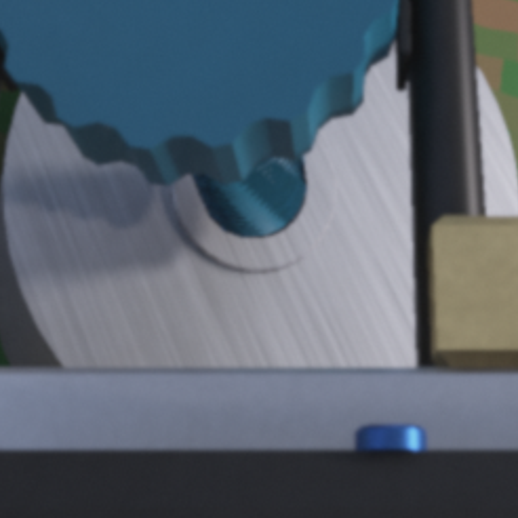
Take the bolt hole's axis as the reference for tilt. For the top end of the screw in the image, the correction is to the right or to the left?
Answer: right

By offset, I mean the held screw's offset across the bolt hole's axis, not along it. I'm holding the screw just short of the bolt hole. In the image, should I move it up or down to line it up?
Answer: up

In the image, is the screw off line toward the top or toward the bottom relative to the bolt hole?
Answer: Toward the bottom

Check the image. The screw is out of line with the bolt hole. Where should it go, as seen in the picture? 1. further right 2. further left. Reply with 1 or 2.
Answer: 1
